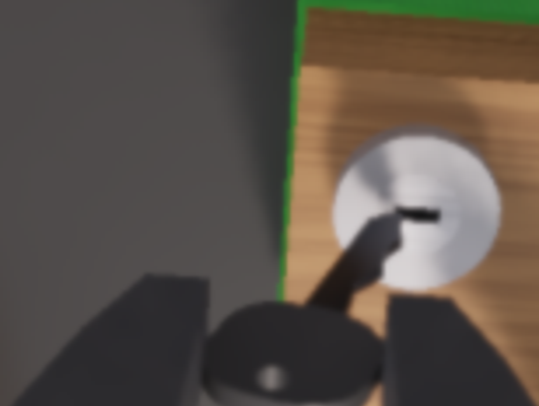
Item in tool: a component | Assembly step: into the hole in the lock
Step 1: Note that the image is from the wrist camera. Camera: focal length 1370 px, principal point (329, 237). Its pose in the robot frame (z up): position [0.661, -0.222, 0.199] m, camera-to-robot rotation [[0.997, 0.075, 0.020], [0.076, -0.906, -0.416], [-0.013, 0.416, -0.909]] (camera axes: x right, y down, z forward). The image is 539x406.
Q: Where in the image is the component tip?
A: (396, 219)

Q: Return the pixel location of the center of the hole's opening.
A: (416, 214)

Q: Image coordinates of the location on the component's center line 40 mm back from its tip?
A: (286, 371)

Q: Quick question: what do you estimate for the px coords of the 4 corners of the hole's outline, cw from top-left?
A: (394, 204), (441, 208), (439, 225), (392, 221)

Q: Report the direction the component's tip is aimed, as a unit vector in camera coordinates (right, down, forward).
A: [0.35, -0.45, 0.82]

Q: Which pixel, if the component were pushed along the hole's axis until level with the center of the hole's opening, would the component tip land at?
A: (395, 214)

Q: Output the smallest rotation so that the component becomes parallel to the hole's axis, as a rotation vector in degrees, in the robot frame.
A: [-5, 20, 0]

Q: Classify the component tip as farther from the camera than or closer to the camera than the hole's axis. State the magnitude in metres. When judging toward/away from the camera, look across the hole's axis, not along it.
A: closer, 0.0004 m

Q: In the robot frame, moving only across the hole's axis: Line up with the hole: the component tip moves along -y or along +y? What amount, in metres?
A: +y, 0.0002 m

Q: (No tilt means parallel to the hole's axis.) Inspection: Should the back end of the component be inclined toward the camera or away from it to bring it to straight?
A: The back end should be inclined 2° toward the camera.

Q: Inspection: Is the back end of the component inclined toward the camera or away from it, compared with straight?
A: The back end is inclined 2° away from the camera.

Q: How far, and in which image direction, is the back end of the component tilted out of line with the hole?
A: 20° to the left
